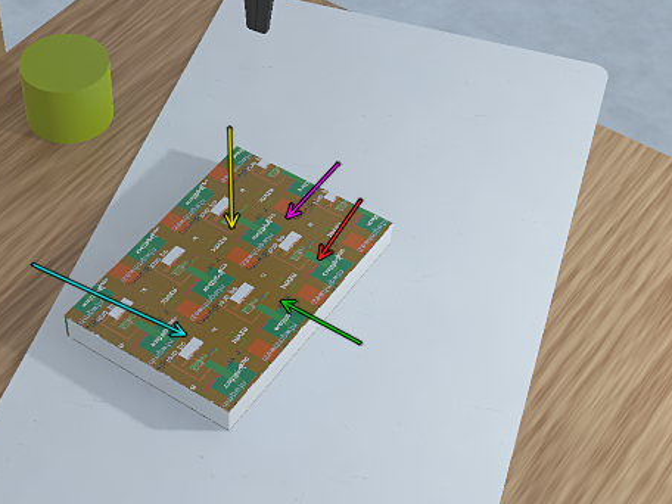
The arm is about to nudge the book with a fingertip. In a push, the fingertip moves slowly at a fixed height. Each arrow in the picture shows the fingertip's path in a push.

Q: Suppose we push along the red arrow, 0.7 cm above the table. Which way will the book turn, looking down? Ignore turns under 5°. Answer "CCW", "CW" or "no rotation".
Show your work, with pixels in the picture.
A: The push goes from (360, 200) to (319, 258).
In the picture, it goes mostly down.
The center of mass is at (233, 278).
The push's line passes right of the center of mass.
Pushing down, right of the center of mass, turns it clockwise.
Answer: CW
